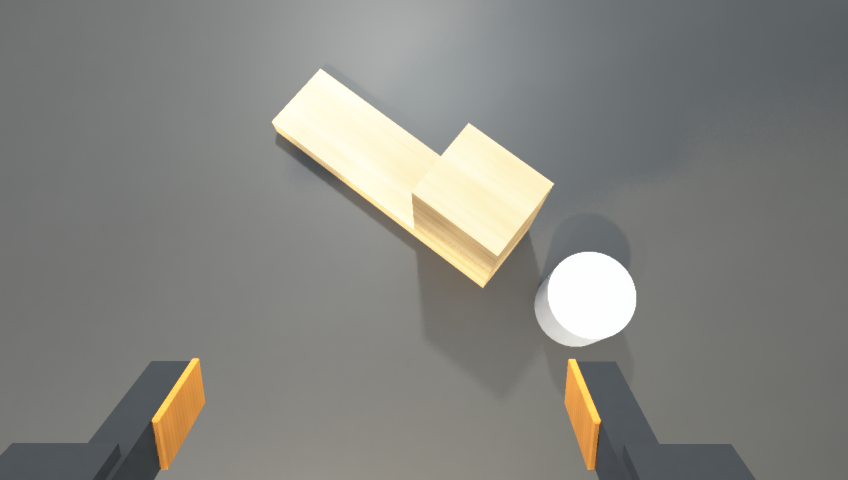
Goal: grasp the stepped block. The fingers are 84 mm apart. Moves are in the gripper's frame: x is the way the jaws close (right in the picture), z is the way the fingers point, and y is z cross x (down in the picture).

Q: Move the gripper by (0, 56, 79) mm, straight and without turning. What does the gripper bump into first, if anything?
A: Nothing
